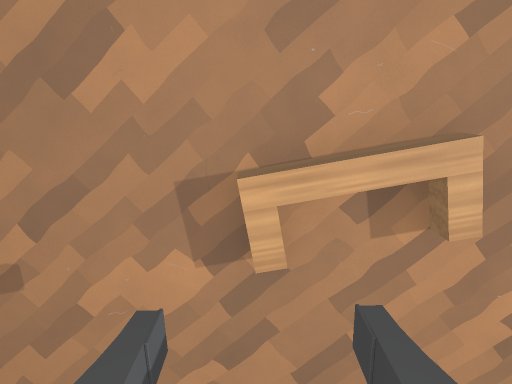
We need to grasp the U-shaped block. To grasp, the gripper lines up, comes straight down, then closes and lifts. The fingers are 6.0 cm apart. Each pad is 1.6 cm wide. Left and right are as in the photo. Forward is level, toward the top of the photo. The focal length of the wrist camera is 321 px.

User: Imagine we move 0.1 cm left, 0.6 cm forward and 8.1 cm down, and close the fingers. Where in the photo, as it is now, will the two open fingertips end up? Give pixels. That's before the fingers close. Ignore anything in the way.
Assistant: [201, 221] and [309, 218]

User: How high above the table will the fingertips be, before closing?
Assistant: 0.6 cm

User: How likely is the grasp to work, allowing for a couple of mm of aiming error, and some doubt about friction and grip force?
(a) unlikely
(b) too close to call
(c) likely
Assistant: c

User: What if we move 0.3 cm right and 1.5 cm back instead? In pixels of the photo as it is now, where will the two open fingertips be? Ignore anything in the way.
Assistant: [177, 367] and [358, 363]

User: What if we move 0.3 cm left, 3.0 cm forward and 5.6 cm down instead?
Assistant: [186, 193] and [316, 190]

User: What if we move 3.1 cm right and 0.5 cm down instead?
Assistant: [262, 318] and [441, 314]

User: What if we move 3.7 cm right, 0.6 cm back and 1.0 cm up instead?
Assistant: [285, 368] and [488, 363]
